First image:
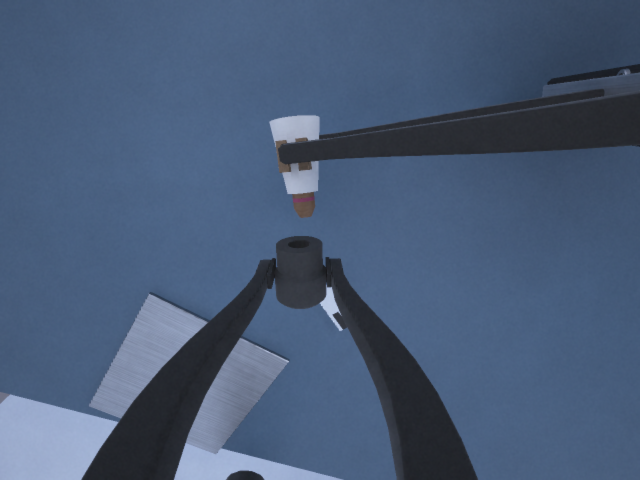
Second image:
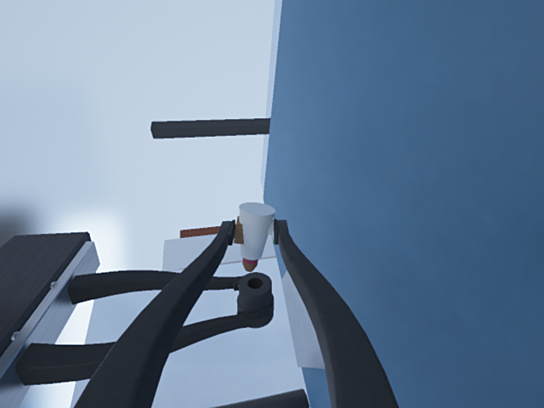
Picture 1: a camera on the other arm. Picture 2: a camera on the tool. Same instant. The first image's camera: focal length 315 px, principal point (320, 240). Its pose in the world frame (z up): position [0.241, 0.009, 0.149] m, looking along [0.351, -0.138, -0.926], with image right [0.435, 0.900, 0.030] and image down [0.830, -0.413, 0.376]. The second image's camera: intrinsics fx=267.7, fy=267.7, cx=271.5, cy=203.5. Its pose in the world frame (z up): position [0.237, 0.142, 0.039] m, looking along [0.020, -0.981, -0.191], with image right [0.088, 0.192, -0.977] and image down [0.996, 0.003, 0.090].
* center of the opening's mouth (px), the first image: (299, 243)
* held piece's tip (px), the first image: (305, 216)
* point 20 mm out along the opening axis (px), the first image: (297, 198)
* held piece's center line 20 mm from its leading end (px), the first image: (299, 166)
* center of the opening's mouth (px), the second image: (255, 283)
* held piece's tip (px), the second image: (249, 269)
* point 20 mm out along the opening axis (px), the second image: (255, 255)
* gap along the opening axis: 13.5 mm
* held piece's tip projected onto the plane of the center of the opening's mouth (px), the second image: (249, 287)
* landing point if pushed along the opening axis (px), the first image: (306, 247)
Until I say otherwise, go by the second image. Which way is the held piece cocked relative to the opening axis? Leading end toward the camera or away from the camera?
toward
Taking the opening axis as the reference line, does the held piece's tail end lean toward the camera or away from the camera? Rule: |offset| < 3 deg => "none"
away
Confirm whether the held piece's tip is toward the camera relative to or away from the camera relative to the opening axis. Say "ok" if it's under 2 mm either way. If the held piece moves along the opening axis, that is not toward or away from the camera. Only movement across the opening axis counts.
toward
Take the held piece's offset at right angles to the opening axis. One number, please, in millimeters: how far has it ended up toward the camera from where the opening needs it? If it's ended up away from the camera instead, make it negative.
+3.9 mm
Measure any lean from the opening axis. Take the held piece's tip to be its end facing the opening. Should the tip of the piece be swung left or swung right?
It should be swung right.
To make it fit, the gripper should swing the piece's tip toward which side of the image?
Right
